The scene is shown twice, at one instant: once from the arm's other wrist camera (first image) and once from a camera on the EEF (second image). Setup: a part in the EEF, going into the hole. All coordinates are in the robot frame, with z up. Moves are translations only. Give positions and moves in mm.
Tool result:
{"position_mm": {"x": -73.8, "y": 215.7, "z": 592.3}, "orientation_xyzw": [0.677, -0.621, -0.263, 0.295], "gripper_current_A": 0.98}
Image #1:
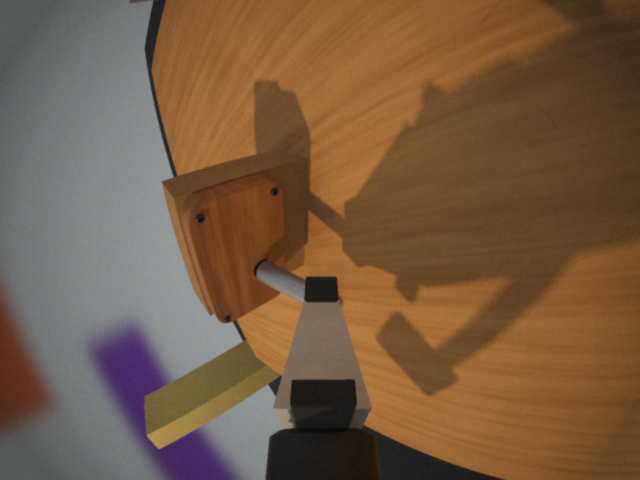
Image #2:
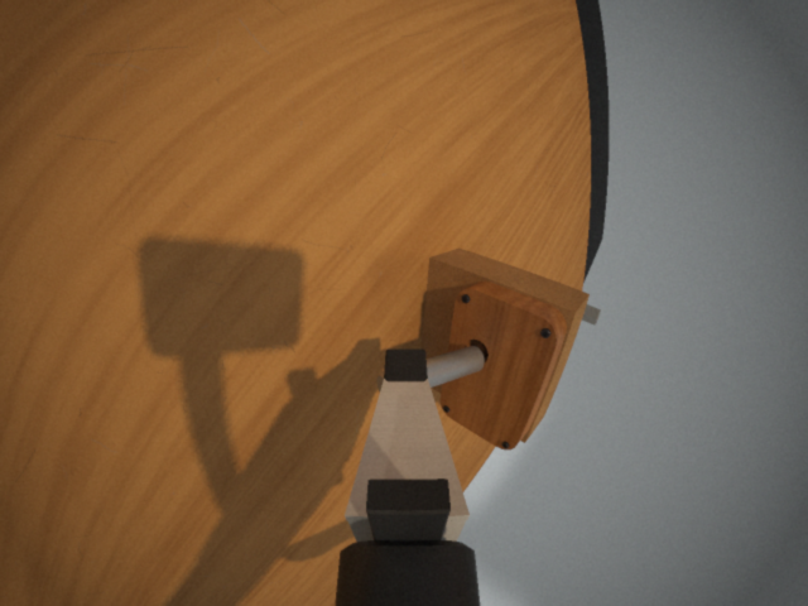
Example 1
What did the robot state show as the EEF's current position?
{"x": -73.8, "y": 215.7, "z": 592.3}
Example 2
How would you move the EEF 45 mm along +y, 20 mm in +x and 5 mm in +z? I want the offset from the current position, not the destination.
{"x": 20.0, "y": 45.0, "z": 5.0}
